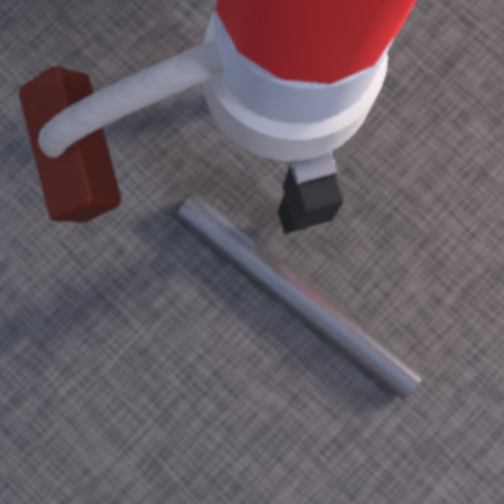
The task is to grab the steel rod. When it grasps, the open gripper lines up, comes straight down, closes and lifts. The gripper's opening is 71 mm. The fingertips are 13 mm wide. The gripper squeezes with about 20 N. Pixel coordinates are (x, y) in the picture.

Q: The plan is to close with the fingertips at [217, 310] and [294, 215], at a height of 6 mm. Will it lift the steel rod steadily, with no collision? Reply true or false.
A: true
